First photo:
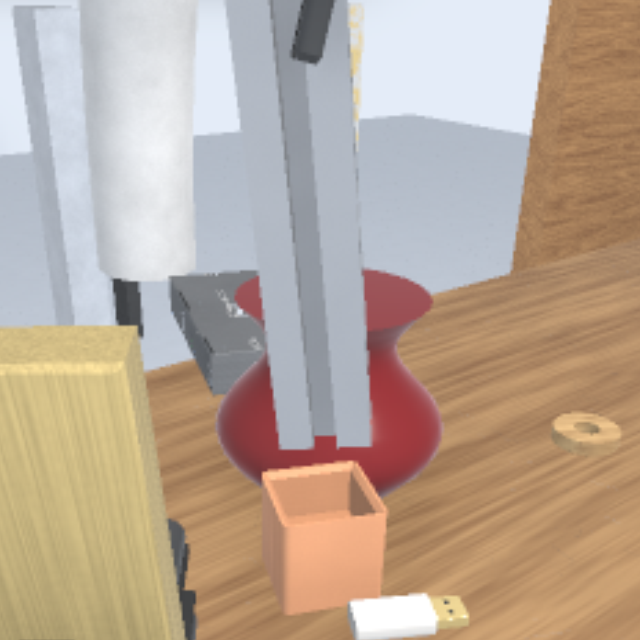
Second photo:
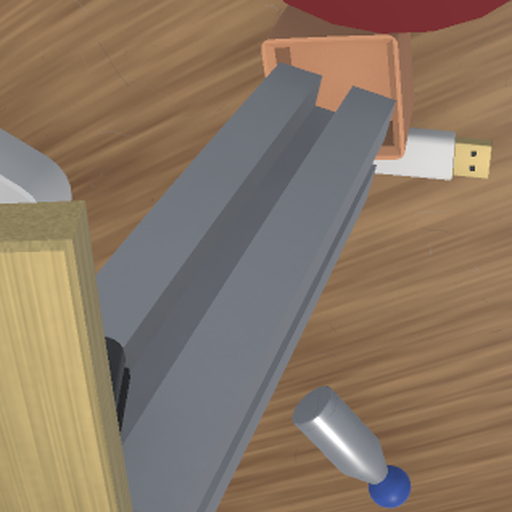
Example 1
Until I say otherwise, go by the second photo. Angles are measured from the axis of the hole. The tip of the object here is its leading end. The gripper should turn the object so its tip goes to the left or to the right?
So the tip goes to the left.
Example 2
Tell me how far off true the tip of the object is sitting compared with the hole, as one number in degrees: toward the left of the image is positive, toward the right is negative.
-6°
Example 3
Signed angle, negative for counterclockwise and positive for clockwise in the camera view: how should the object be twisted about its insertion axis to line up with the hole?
-19°
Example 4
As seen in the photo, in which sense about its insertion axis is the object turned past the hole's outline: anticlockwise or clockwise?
clockwise
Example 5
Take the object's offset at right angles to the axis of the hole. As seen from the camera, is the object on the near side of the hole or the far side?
near
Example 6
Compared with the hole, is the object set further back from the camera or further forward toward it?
Further forward
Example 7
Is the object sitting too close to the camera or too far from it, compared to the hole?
Too close
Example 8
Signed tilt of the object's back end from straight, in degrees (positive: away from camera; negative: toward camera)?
+2°
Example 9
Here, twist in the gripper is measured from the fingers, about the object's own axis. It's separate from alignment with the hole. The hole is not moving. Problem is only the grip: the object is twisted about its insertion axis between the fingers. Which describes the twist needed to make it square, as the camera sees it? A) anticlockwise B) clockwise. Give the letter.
A
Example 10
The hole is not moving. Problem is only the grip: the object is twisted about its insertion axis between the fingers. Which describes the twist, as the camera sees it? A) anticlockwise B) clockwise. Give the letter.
B
